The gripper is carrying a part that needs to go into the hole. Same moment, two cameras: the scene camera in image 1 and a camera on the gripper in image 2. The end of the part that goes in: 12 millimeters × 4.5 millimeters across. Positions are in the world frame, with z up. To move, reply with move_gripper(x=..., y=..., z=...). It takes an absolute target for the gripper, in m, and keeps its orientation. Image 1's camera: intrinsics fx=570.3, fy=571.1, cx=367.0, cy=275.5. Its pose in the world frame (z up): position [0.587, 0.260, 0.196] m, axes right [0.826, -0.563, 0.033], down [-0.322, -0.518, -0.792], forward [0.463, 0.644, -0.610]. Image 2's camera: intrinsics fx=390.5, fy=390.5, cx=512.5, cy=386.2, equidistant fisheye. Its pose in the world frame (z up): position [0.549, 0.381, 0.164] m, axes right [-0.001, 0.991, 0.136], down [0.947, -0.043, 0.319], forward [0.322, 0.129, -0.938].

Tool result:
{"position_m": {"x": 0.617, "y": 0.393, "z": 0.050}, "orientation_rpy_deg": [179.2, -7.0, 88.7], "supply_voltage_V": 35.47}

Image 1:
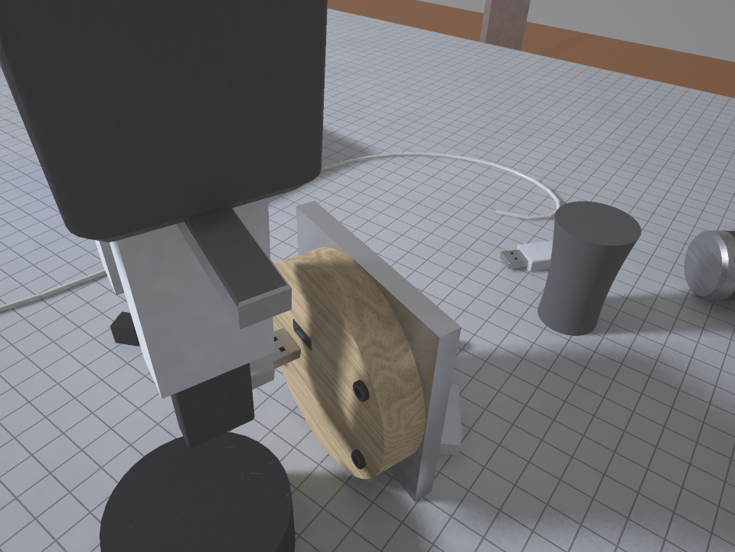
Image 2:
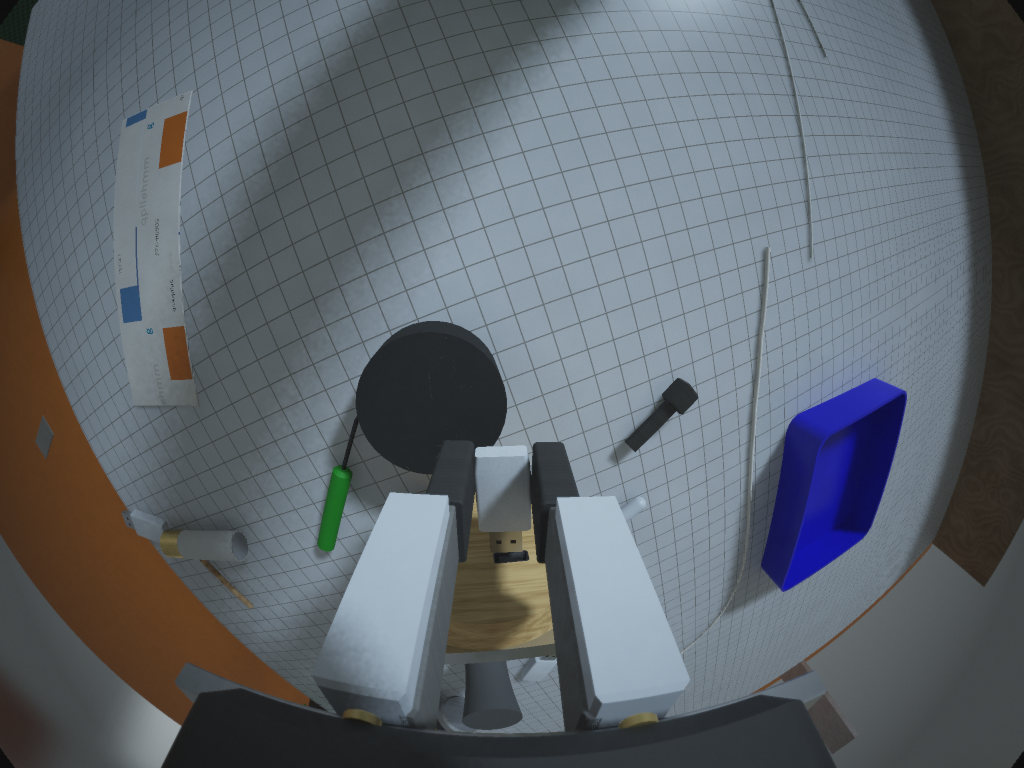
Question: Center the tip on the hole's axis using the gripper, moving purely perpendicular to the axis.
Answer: move_gripper(x=0.617, y=0.395, z=0.050)
